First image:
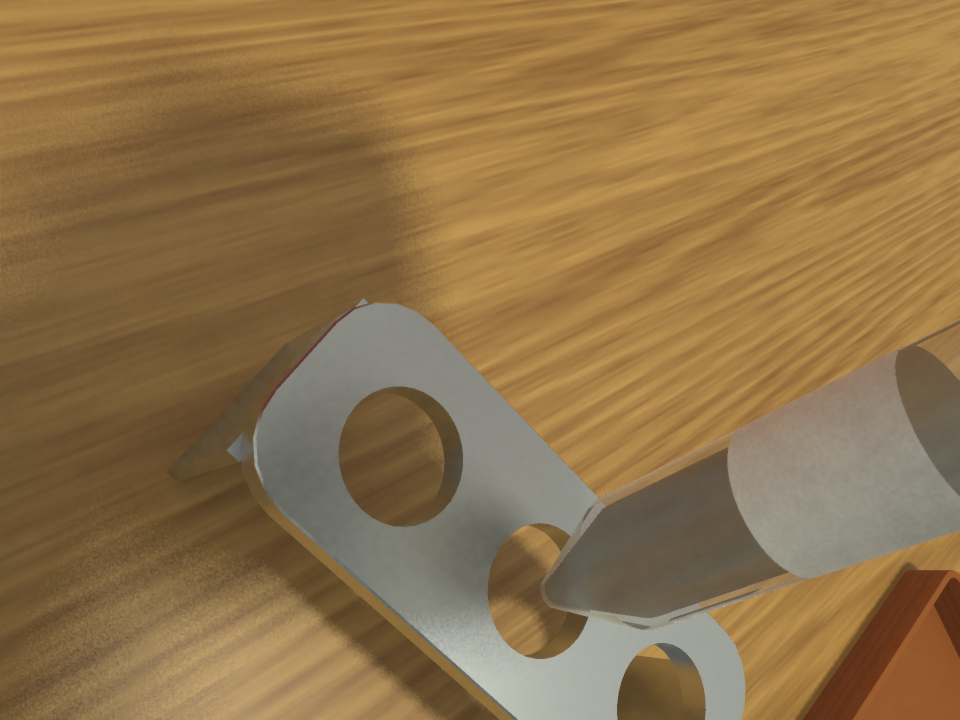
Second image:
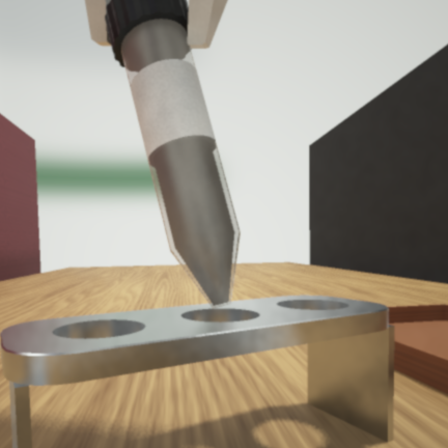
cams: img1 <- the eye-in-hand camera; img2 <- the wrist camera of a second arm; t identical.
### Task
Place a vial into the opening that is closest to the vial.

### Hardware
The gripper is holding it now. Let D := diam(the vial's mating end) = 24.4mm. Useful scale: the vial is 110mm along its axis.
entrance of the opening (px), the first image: [542, 589]
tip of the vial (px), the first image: [552, 592]
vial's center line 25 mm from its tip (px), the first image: [644, 554]
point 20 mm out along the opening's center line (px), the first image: [610, 592]
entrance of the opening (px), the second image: [220, 314]
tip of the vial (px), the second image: [221, 306]
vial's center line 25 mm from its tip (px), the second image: [203, 234]
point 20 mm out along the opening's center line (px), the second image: [219, 253]
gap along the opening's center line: 3 mm
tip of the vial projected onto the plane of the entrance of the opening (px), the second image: [221, 314]
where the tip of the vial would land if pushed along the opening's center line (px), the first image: [543, 592]

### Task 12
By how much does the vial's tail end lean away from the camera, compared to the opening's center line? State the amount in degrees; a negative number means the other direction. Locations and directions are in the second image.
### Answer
+10

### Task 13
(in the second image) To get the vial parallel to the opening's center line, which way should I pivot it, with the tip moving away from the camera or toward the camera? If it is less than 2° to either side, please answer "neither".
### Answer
away

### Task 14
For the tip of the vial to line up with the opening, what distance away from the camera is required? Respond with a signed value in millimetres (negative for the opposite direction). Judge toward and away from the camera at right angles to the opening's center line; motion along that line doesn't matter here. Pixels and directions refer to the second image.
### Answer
0

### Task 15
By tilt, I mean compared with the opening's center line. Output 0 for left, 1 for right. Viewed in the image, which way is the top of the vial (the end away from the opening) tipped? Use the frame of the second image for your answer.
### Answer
0

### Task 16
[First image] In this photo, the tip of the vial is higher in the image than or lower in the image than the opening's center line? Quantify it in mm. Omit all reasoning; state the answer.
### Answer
0 mm

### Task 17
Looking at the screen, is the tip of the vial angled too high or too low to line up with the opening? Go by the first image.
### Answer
Too low

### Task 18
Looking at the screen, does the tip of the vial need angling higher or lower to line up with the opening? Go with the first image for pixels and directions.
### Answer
Higher
